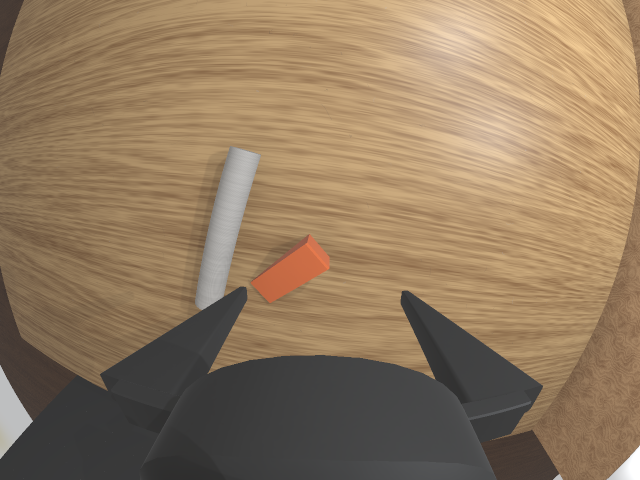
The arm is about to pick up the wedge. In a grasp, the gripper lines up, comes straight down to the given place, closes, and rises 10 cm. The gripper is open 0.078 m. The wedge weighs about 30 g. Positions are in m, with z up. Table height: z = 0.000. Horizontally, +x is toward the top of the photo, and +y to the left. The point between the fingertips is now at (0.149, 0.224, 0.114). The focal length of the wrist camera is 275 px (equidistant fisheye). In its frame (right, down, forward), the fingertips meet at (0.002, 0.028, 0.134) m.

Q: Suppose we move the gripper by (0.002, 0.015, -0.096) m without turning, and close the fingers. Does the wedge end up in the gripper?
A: No.

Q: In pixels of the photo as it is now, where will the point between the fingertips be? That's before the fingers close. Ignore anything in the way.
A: (307, 241)

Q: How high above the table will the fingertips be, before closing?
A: 0.018 m
